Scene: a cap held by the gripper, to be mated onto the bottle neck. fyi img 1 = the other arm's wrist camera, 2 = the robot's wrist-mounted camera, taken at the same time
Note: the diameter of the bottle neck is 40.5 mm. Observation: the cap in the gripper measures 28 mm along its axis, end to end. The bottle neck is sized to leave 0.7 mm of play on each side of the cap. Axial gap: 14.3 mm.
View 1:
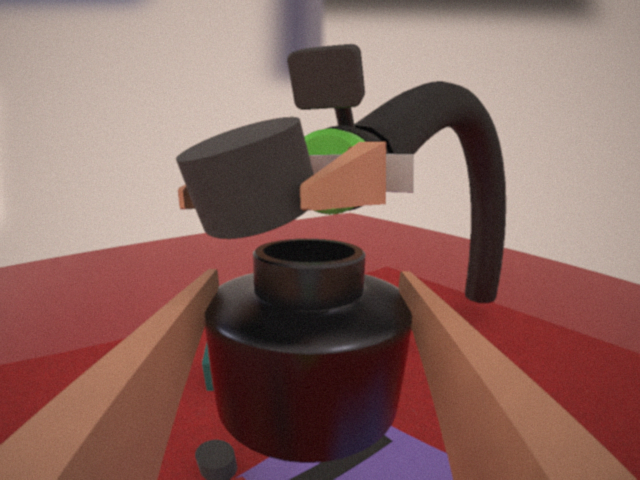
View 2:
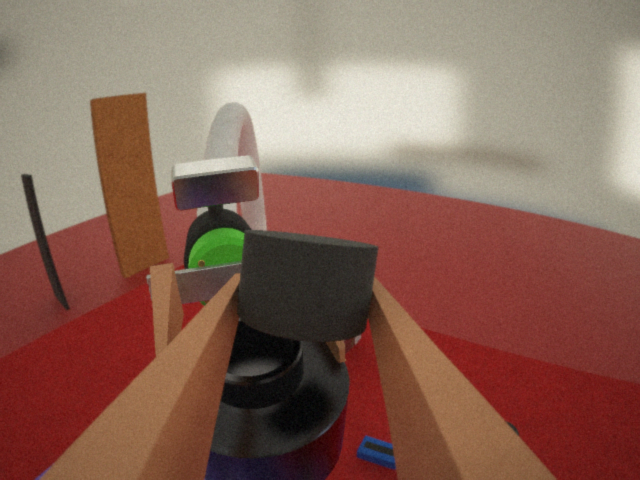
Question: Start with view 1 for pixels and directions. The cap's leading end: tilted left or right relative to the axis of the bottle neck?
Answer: Right
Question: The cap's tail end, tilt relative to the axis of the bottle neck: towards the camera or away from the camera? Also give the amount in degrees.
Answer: 16° towards
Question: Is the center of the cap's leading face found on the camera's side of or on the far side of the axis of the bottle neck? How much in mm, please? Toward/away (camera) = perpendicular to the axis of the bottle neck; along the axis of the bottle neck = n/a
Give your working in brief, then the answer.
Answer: View 1: leading end at [259, 207], bottle neck at [309, 249]
View 2: leading end at [301, 318], bottle neck at [249, 344]
Let g be the gap along the axis, d the offset away from view 1's camera, and s the offset to the right in view 1
s ≈ -18.1 mm
In view 1 it looks 15.7 mm out along the axis: 0.97 g + 0.24 d + 0.02 s = 15.7
In view 2 it looks 6.5 mm out along the axis: 0.75 g - 0.65 d - 0.1 s = 6.5
Solving: g = 14.3 mm, d = 9.3 mm
Answer: 9.3 mm to the far side
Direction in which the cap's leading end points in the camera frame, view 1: [0.24, 0.84, 0.49]
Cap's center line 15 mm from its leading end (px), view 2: [306, 276]
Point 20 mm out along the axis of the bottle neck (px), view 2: [243, 302]
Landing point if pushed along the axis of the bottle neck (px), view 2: [302, 347]
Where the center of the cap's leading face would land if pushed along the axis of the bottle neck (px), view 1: [260, 244]
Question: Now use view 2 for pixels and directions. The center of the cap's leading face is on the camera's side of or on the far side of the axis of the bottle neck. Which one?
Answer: Camera's side
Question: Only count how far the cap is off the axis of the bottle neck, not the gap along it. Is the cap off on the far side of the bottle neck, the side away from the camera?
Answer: No
